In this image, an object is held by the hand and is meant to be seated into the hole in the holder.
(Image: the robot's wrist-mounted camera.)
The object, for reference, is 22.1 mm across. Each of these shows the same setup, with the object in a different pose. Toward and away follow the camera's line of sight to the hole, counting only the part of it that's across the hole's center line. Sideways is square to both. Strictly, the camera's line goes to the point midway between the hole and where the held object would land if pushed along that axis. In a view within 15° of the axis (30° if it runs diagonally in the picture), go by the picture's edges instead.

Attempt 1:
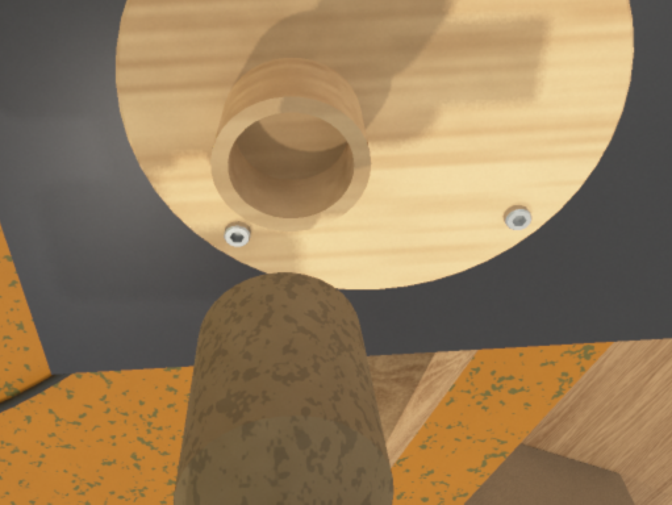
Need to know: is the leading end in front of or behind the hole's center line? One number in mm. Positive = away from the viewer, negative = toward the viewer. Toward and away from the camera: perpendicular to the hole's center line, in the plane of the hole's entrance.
7.9
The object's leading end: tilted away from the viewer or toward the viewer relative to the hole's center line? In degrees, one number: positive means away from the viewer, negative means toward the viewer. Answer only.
7

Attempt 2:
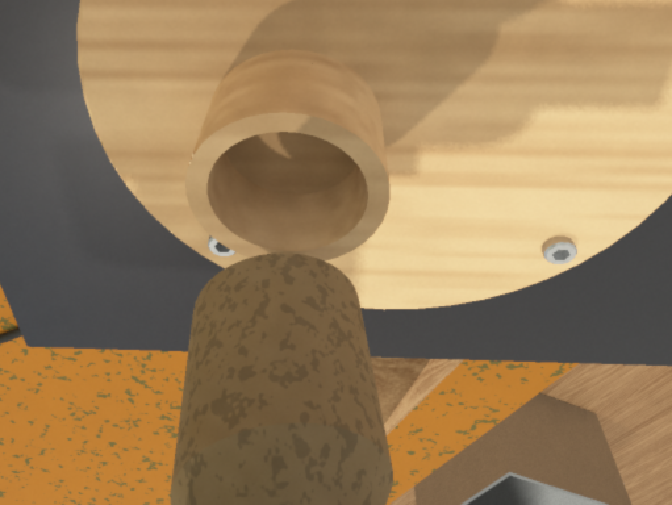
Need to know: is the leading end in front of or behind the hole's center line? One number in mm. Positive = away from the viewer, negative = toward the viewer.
10.8
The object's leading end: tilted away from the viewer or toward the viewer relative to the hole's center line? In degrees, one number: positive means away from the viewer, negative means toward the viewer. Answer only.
5

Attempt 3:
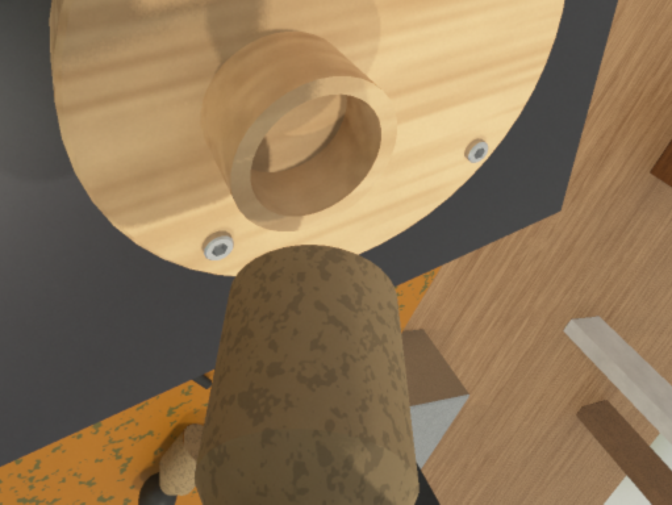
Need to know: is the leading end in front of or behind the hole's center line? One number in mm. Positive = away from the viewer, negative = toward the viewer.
4.0

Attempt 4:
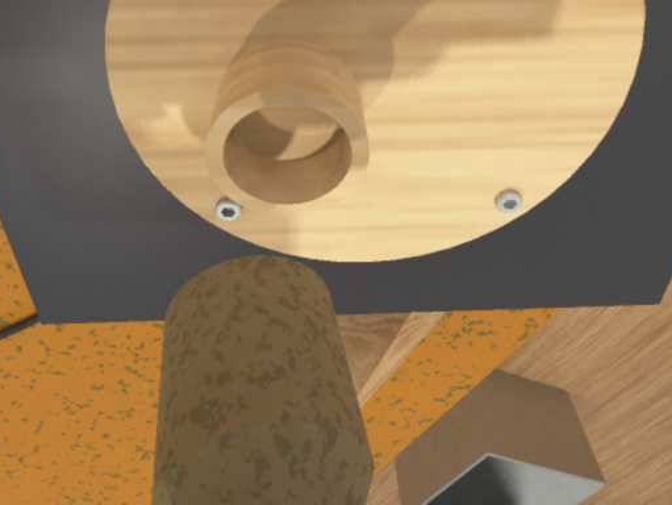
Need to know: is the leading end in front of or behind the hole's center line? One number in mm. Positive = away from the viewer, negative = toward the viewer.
3.8
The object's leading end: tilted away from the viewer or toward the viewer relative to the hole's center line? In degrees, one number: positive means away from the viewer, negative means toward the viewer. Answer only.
5

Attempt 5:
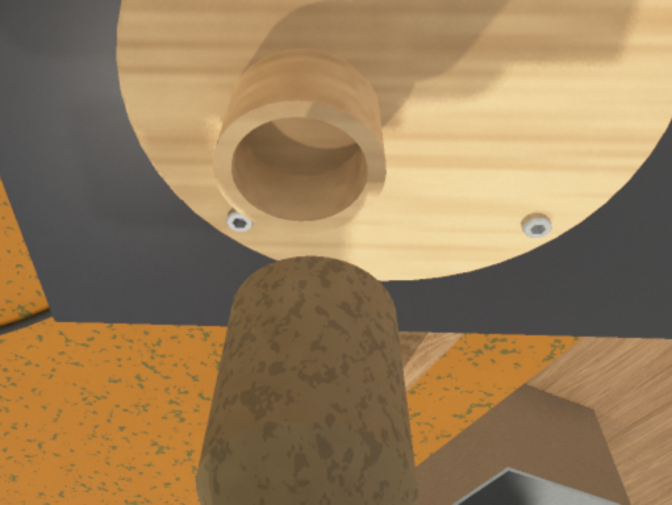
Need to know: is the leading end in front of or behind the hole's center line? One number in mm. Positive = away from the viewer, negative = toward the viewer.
4.9
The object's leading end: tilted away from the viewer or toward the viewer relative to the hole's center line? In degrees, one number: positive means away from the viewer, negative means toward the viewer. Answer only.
6

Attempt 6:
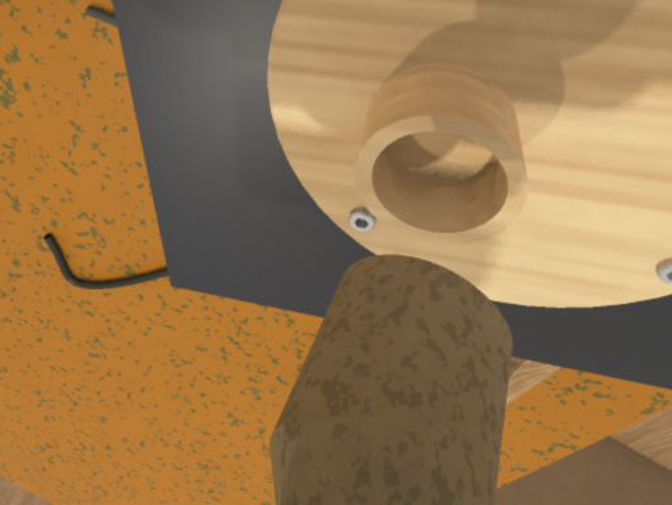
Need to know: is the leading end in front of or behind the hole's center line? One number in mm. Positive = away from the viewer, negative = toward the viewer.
-2.0

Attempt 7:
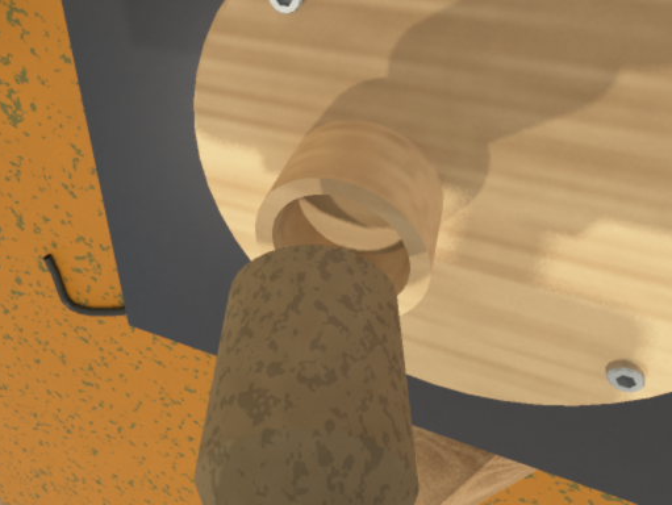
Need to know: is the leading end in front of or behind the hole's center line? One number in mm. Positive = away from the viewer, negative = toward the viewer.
-5.3

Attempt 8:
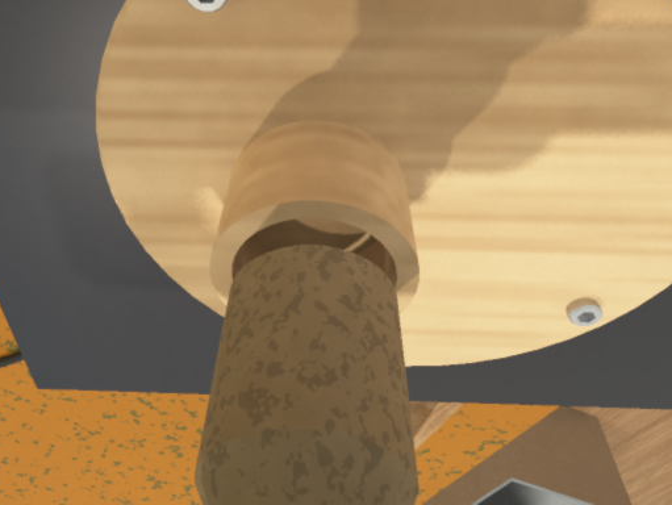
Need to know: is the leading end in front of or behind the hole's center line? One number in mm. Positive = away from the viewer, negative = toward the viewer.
0.0
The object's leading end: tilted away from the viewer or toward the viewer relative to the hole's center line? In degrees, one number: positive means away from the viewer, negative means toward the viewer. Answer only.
0
